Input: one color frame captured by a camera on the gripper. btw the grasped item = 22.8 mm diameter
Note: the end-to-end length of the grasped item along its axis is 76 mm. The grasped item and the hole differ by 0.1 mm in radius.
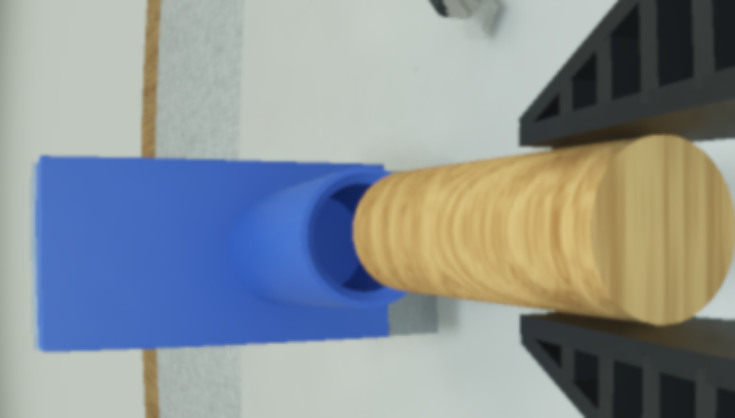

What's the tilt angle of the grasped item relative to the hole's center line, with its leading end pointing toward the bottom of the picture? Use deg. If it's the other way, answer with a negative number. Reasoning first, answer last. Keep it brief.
Leading end at [409, 231]
50 mm back along its center line: [550, 230]
If it were straight, that would be at [559, 210]
The difference has a component of 18.7 px toward the bottom of the picture
At about 6.98 px/mm, that's 18.7 / 6.98 = 2.7 mm
Its tail end leans asin(2.7 / 50) = 3° that way, so its leading end points toward the top of the picture
Answer: -3
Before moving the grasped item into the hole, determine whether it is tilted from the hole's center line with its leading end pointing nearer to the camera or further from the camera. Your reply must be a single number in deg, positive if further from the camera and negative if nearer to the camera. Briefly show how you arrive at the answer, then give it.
If it were straight, the grasped item would be seen about 26° from end-on
It's seen about 24° from end-on
Its tail end leans 26 - 24 = 2° nearer to the camera, so its leading end points further from the camera
Answer: 2
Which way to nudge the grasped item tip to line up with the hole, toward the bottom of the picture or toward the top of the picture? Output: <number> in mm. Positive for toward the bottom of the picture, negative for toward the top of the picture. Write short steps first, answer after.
Leading end at [409, 231], hole at [368, 236]
Gap along the axis ≈ 20.7 mm
Pushed straight in, it lands at [367, 236]
Its miss has a component of 0.1 px toward the top of the picture
Scale that way ≈ 4.78 px/mm
Offset = 0.1 / 4.78 = 0.0 mm
Answer: 0.0
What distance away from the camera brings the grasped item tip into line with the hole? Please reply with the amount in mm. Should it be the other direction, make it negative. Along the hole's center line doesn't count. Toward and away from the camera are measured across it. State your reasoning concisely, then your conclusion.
Leading end at [409, 231], hole at [368, 236]
Gap along the axis ≈ 20.7 mm
Pushed straight in, it lands at [367, 236]
Its miss has a component of 0.6 px nearer to the camera
Scale that way ≈ 4.38 px/mm
Offset = 0.6 / 4.38 = 0.1 mm
Answer: 0.1
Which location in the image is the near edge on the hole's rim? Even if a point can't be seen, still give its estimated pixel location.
[317, 244]
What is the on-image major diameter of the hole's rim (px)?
110 px
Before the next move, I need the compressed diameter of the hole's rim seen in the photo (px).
100 px
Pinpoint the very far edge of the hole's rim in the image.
[416, 230]
